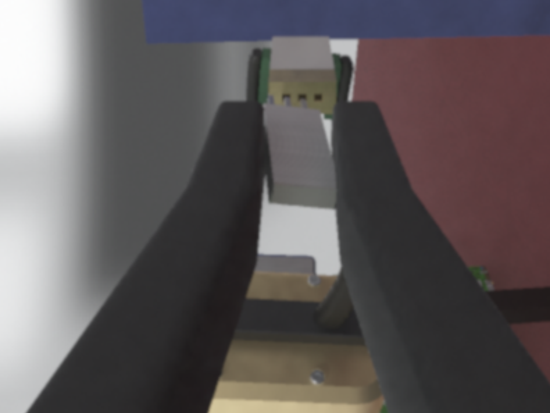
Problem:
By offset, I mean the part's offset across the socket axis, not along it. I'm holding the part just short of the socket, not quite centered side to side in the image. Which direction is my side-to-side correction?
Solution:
Rightward.
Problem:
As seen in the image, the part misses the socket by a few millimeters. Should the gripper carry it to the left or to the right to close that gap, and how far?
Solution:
To the right, 3 mm
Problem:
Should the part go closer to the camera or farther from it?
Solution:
Farther
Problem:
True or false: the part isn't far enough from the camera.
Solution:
True
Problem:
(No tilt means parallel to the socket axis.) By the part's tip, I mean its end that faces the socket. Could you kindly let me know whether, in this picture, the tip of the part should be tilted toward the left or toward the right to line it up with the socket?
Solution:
The tip should be tilted toward the right.
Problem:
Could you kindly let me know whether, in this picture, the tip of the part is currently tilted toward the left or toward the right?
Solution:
The tip is tilted toward the left.
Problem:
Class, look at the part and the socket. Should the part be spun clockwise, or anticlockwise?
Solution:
anticlockwise
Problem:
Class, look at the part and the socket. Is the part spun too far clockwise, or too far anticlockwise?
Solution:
clockwise
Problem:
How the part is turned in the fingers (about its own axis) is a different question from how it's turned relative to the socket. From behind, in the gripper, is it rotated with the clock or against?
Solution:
with
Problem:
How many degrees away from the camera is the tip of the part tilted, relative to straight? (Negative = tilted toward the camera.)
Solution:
-7°
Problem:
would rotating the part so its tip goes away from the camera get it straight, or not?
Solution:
yes
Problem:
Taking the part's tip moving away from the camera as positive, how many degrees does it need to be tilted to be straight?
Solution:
7°
